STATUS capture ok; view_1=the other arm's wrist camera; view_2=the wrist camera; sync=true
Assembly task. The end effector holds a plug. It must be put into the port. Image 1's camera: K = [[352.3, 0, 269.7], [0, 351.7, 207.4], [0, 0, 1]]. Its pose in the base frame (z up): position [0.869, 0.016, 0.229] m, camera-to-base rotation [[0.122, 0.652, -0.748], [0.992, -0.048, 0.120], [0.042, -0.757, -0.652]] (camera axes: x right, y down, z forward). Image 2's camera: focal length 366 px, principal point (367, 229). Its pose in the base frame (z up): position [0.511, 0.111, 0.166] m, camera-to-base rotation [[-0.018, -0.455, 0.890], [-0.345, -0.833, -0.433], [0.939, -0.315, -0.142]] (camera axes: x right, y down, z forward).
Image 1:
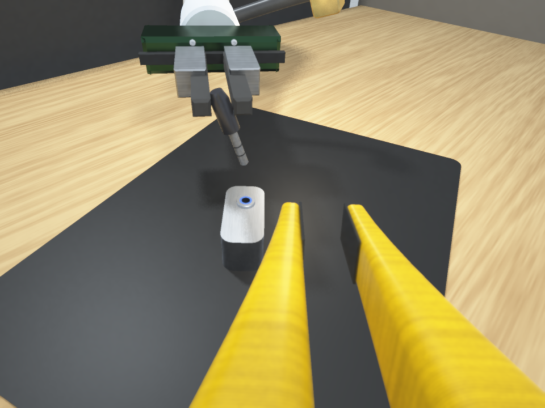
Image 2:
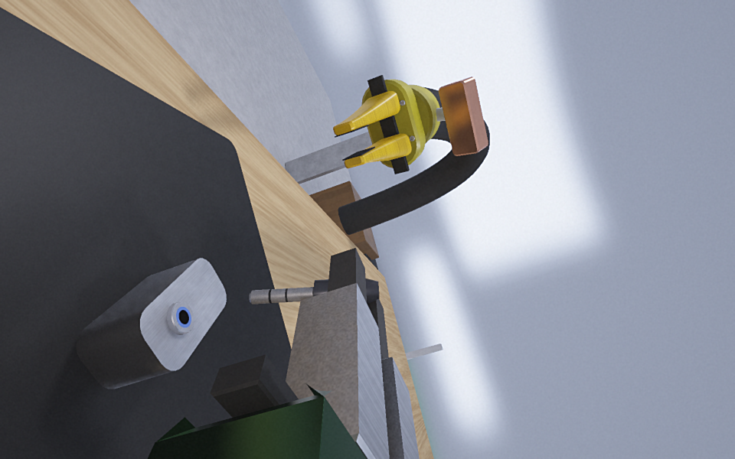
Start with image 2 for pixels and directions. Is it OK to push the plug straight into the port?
No. Tilt the plug's tail end 15° up in the image and 10° closer to the camera, pivoting on its tip. Move the plug 0.8 mm up in the image. Then push it straight in.
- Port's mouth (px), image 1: (245, 200)
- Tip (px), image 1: (244, 163)
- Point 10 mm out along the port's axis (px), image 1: (245, 190)
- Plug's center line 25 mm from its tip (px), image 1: (233, 135)
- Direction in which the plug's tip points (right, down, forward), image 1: [0.26, 0.70, 0.67]
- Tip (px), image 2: (250, 297)
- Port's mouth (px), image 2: (183, 317)
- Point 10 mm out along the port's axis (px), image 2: (202, 311)
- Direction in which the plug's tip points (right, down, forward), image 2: [-1.00, 0.05, -0.01]
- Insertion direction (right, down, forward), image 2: [-0.94, 0.31, 0.14]
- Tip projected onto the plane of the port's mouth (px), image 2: (184, 318)
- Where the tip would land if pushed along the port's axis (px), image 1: (244, 200)
